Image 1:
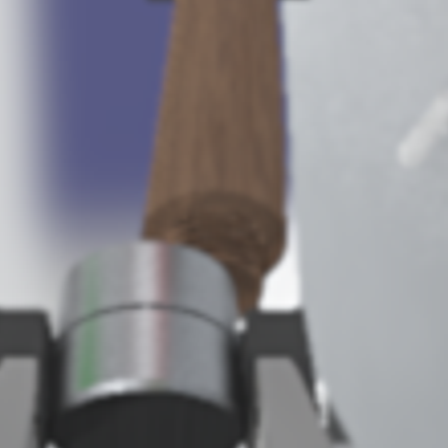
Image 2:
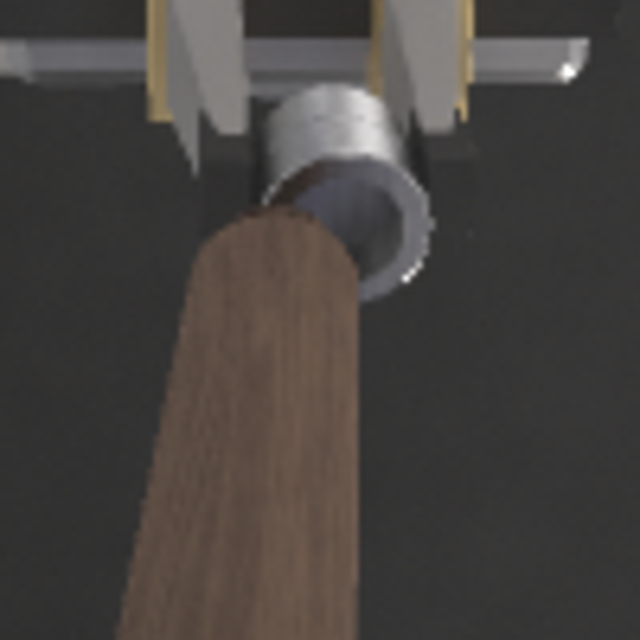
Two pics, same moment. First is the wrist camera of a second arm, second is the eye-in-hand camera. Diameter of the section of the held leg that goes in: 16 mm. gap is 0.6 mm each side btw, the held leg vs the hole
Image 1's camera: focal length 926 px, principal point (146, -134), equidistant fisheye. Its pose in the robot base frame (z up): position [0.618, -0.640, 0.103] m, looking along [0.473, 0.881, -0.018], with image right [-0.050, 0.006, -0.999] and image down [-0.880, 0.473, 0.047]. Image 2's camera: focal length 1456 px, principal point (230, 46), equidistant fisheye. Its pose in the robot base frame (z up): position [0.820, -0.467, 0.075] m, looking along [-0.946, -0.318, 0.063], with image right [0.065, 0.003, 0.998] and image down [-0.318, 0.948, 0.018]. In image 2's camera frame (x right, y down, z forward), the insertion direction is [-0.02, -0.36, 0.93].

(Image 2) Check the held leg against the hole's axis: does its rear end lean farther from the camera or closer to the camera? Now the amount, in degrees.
Closer, 1°
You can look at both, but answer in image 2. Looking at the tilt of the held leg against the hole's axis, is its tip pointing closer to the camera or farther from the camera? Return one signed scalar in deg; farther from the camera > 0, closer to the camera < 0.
1
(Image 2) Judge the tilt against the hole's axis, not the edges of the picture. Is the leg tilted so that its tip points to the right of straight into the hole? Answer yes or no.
yes
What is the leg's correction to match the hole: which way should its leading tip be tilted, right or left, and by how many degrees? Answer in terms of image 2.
Left, 5 degrees
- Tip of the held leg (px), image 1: (211, 294)
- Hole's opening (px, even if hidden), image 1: (146, 300)
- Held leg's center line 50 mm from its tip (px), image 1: (222, 94)
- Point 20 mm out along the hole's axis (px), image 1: (146, 206)
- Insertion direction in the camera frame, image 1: [0.00, 0.37, -0.93]
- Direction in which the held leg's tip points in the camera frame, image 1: [-0.10, 0.37, -0.92]
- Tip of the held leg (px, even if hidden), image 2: (278, 251)
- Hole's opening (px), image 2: (343, 232)
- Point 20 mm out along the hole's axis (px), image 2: (357, 306)
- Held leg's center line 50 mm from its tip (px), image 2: (255, 473)
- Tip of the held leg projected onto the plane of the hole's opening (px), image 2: (277, 242)
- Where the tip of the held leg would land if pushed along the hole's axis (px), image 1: (212, 306)
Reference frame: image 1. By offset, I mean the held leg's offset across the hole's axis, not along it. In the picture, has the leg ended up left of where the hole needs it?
No
